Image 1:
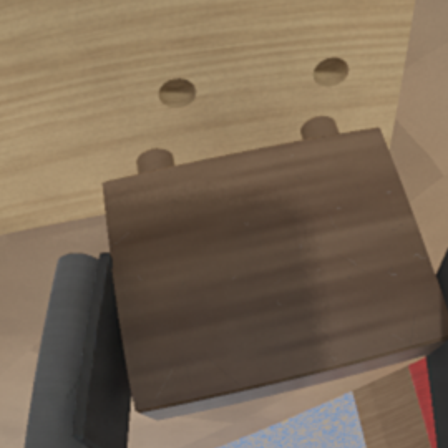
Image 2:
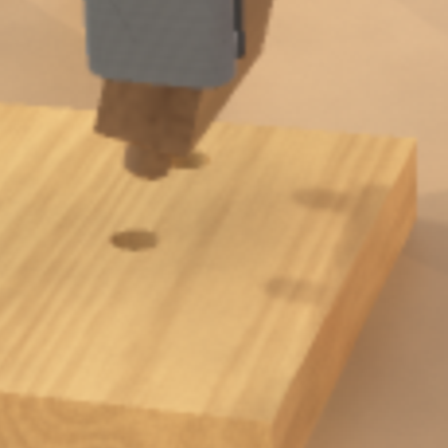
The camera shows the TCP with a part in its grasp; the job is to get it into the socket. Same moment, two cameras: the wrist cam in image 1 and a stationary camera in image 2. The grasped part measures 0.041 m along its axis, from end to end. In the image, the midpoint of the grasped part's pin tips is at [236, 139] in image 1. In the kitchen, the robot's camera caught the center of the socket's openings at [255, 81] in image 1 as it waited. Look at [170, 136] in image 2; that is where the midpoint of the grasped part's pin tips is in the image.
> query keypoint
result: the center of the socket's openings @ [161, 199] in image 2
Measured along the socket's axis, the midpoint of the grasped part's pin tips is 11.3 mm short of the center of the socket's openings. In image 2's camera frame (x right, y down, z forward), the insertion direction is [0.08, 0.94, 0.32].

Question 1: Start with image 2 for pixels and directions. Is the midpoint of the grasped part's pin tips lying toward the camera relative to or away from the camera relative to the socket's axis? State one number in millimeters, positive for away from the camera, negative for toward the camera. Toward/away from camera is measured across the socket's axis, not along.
-5.5
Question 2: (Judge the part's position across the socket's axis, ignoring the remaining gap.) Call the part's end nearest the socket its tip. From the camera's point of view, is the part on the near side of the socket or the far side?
The near side.
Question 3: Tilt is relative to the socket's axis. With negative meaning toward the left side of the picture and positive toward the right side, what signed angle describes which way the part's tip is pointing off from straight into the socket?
-12°
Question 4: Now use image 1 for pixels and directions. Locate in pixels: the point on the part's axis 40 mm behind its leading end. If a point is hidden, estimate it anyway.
[296, 378]
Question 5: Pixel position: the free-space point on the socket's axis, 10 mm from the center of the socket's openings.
[264, 117]
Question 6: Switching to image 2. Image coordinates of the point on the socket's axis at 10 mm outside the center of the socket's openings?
[159, 130]
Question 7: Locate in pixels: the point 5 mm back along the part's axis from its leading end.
[177, 102]
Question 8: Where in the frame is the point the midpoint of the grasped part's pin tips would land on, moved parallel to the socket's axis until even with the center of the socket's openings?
[172, 215]
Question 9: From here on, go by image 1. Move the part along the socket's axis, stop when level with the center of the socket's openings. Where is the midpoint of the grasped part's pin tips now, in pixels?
[228, 97]
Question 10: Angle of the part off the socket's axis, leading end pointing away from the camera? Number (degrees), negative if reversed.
-12
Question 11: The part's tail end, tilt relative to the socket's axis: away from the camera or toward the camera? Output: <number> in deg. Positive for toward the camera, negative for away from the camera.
-12
